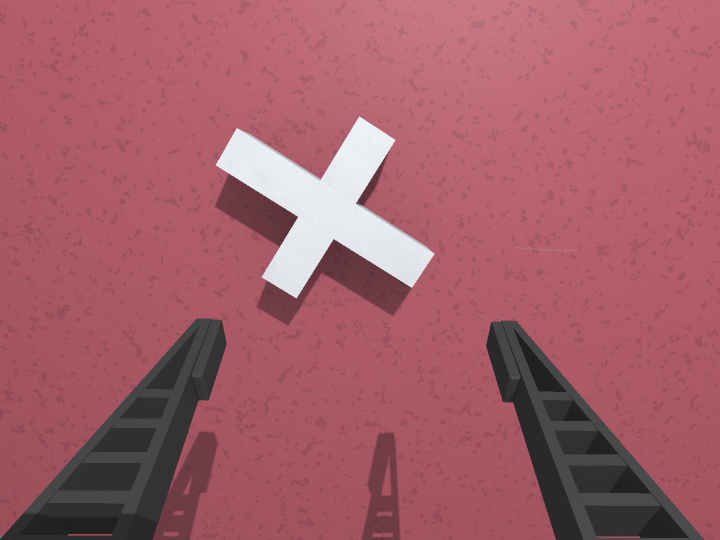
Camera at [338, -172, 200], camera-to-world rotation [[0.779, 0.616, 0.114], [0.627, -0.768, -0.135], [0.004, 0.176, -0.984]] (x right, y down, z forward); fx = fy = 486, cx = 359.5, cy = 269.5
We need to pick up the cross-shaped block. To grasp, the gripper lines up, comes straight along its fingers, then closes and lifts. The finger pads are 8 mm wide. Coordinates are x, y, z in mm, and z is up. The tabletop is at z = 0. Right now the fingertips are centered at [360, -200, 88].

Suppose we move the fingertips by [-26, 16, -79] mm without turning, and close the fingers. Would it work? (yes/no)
yes

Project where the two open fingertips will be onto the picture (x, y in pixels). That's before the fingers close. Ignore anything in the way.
[250, 198] and [412, 199]

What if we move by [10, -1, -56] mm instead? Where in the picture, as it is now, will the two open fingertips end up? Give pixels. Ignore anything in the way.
[287, 303] and [465, 305]

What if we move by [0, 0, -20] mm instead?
[243, 310] and [469, 311]

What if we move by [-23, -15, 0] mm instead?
[109, 322] and [374, 324]

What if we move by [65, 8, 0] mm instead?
[453, 462] and [702, 464]

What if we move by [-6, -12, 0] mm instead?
[175, 351] and [436, 353]

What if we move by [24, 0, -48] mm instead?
[320, 331] and [503, 332]

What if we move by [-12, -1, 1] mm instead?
[181, 303] and [449, 305]

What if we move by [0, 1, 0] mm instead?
[227, 327] and [491, 329]
